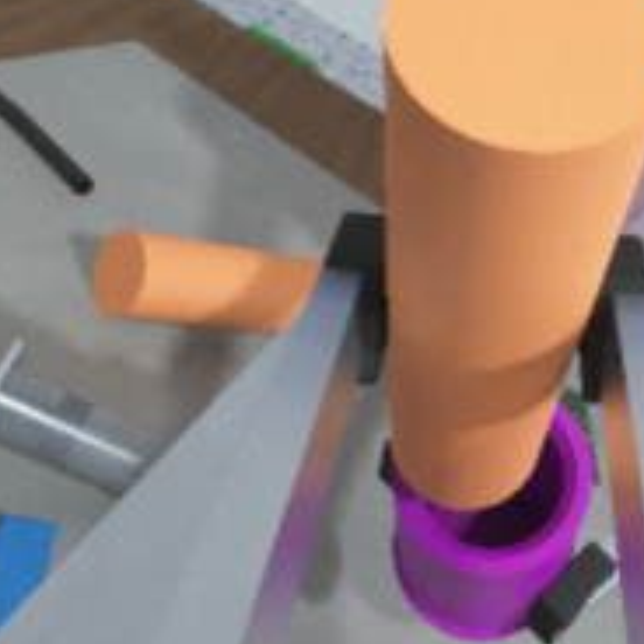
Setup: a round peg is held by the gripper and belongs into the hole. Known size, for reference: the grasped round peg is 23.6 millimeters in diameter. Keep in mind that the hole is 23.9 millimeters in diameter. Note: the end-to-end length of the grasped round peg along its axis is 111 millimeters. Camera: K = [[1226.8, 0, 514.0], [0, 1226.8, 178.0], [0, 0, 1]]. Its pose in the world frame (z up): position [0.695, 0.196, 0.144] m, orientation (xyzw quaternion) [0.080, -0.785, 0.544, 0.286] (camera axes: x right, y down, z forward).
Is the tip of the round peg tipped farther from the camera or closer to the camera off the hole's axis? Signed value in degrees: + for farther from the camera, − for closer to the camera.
1
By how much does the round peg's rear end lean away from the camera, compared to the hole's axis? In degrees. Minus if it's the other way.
-1
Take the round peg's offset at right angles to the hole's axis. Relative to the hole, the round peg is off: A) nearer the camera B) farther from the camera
B
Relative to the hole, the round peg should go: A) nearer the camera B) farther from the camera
A
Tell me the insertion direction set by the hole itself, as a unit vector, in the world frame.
[-0.49, -0.59, -0.64]
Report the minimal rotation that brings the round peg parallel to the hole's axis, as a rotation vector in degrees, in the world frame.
[1, 1, -2]
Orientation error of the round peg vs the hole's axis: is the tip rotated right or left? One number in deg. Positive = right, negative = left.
-2
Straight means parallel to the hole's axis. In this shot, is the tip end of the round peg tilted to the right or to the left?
It's tilted to the left.
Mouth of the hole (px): (492, 471)
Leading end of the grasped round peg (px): (465, 434)
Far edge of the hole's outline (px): (498, 401)
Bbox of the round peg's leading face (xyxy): [390, 363, 539, 509]
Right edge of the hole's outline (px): (565, 478)
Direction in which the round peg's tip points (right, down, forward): [-0.08, 0.47, 0.88]
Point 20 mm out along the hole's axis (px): (497, 433)
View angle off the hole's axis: 16°
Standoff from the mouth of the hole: 9.8 mm
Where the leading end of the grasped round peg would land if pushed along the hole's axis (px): (464, 453)
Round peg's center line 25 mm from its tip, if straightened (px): (468, 378)
